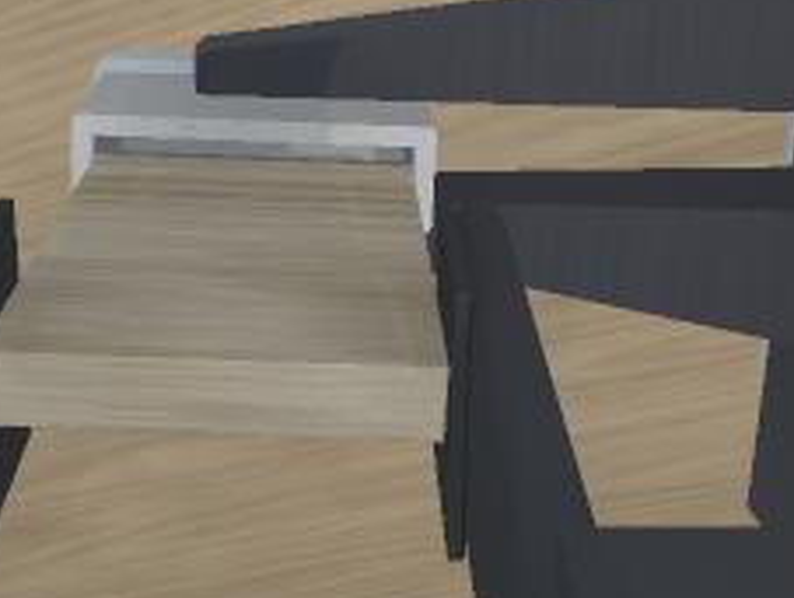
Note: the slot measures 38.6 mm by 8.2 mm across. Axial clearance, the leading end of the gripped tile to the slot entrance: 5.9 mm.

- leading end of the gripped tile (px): [253, 186]
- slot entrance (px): [253, 174]
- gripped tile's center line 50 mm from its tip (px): [223, 341]
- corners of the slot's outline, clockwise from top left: [92, 135], [415, 147], [411, 213], [93, 201]
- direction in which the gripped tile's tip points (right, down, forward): [0.00, -0.31, 0.95]
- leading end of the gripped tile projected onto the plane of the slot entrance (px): [255, 172]
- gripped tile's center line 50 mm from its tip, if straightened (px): [222, 341]

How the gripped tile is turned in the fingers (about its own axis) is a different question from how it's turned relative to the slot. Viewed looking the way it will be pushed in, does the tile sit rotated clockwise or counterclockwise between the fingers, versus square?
clockwise

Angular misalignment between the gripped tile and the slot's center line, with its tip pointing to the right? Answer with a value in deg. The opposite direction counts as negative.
0

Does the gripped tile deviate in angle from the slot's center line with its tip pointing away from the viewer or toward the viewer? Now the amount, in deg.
0°
